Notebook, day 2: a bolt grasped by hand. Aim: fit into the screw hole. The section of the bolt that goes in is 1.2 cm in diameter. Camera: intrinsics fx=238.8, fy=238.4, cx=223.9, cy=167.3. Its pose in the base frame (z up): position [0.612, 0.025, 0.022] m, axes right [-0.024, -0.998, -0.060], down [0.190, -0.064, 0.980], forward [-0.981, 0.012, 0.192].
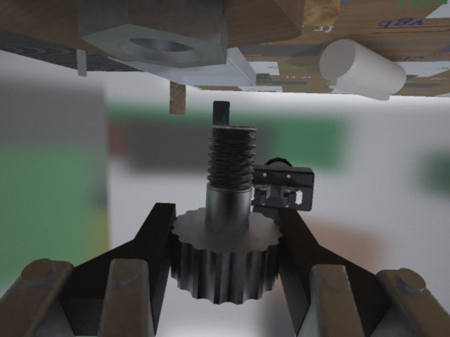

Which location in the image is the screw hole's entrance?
(162, 52)
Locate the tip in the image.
(233, 125)
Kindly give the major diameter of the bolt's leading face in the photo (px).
48 px
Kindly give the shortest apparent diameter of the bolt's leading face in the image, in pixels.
0 px
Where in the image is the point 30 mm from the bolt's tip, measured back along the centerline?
(225, 240)
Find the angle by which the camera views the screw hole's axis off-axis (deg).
76.5°
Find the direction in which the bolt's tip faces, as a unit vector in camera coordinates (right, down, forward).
[0.06, -0.98, -0.18]
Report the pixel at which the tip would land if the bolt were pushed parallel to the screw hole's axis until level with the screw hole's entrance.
(237, 62)
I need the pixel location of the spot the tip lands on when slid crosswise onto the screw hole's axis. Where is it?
(161, 121)
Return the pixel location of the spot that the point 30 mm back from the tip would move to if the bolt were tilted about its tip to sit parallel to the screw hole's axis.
(225, 239)
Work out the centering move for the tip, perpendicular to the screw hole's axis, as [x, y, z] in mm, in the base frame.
[4.8, 16.2, 0.0]
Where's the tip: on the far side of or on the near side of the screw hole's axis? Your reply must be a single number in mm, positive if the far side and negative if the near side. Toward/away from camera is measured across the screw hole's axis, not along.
2.7
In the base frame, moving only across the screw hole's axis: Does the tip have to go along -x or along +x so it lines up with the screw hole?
+x
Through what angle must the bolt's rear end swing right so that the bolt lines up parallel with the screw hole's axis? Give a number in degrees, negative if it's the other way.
0.1
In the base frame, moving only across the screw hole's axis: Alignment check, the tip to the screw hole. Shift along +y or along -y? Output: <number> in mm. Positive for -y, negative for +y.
-16.2
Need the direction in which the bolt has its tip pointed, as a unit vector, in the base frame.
[-0.01, 0.00, -1.00]
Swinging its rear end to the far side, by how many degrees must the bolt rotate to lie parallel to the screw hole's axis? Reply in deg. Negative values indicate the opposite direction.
0.6
